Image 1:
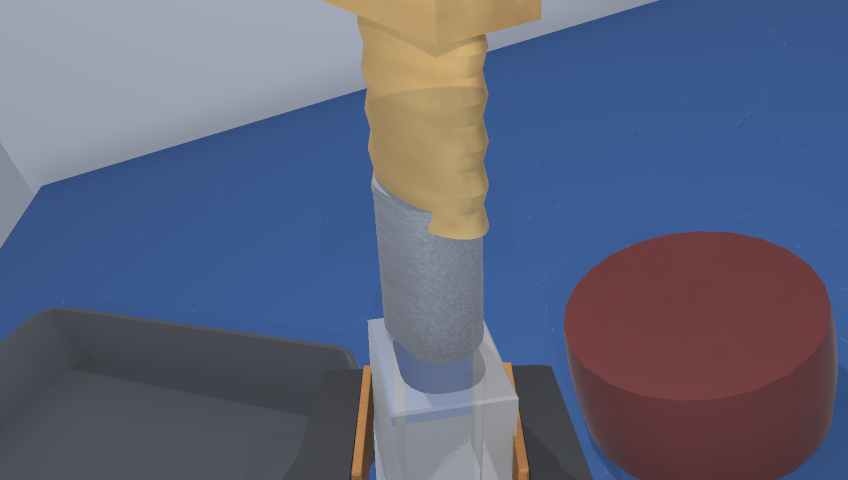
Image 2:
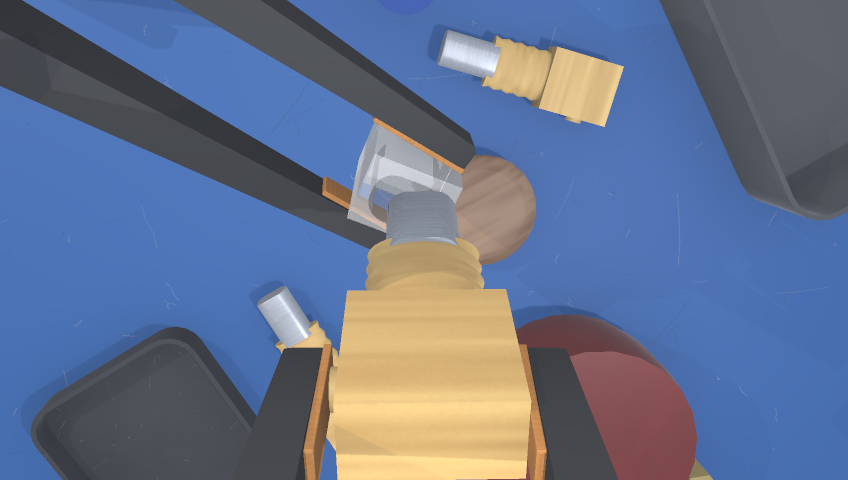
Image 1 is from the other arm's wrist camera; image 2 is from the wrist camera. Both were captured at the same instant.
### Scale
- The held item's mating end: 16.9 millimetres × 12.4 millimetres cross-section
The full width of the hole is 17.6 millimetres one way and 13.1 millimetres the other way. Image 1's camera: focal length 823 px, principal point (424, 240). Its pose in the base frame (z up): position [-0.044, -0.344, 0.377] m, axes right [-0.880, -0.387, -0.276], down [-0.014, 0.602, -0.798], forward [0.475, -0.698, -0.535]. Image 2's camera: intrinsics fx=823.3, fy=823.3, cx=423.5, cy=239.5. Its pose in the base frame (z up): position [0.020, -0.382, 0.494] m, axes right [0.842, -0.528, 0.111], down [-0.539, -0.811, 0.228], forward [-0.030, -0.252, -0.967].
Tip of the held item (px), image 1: (433, 332)
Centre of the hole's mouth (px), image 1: (438, 355)
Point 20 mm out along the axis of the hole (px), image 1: (438, 245)
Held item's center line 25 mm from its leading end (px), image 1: (426, 193)
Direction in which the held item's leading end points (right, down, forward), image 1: [0.04, 0.86, 0.51]
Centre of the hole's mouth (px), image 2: (404, 204)
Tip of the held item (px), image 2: (421, 213)
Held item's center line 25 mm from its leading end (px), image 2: (423, 259)
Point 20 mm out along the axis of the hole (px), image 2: (402, 241)
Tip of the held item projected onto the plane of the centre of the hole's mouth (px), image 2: (421, 211)
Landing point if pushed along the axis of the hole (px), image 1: (433, 336)

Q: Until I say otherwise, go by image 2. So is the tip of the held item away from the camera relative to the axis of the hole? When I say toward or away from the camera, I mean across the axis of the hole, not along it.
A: Yes

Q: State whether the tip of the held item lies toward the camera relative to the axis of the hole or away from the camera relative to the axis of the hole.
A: Away

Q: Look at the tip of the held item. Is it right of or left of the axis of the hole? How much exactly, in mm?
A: 4.3 mm right

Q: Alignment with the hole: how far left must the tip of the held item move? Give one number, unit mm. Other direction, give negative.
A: 4.3

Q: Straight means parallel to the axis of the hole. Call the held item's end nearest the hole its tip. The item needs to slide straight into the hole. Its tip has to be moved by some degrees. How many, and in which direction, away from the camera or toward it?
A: 2 degrees, toward the camera.

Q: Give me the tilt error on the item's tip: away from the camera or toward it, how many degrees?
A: Away from the camera, 2°

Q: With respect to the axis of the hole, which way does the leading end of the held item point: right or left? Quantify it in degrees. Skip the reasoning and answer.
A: 1° left

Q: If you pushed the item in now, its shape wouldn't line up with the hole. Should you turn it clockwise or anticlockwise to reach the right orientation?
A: Turn it clockwise.

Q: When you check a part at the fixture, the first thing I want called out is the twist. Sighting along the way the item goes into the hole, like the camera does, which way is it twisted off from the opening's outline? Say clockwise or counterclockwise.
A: counterclockwise

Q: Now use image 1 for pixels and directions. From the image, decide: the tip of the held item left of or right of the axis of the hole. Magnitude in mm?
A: 0.8 mm left

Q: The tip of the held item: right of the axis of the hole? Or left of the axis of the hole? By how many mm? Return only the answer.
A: 0.8 mm left
